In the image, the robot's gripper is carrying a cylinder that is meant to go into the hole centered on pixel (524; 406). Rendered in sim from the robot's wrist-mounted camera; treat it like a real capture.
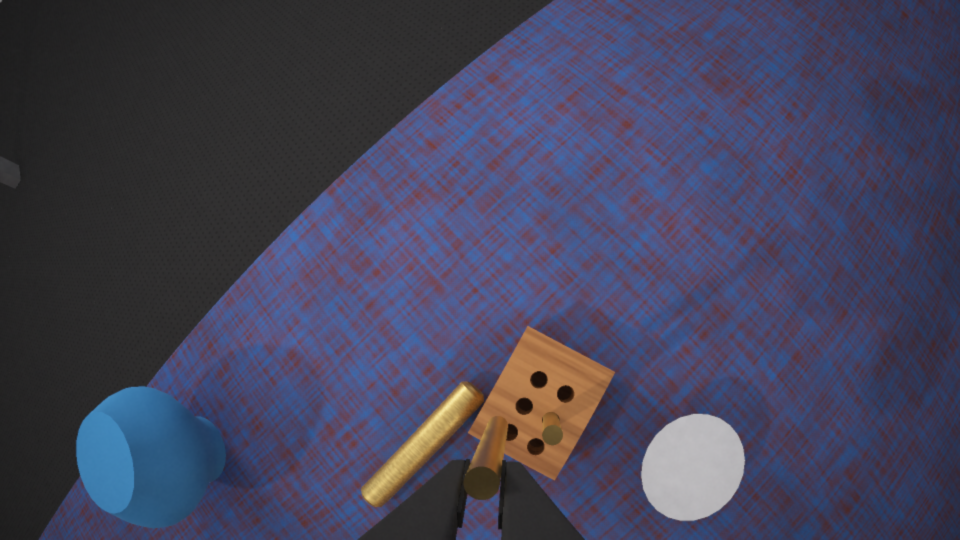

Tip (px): (497, 425)
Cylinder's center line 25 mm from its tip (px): (493, 439)
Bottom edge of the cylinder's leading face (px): (497, 435)
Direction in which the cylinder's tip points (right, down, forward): [0.08, 0.17, 0.98]

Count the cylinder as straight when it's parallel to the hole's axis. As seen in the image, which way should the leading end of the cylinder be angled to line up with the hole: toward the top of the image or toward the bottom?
bottom

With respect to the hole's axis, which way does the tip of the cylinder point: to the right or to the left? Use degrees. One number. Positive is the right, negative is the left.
-3.2

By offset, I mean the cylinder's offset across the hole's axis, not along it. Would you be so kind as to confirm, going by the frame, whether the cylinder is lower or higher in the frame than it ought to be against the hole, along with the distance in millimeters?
Lower, 3.4 mm

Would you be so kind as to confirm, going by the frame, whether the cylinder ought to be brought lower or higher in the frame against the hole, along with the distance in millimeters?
Higher, 3.4 mm
